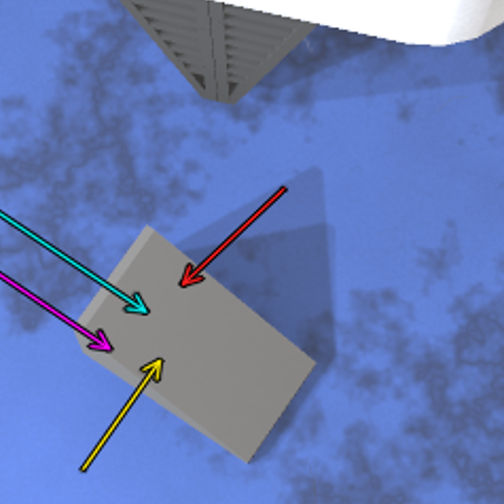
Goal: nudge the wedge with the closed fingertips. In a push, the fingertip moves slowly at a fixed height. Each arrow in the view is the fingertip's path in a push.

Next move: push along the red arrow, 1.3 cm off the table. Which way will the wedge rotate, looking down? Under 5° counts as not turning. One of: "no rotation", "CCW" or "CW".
CCW
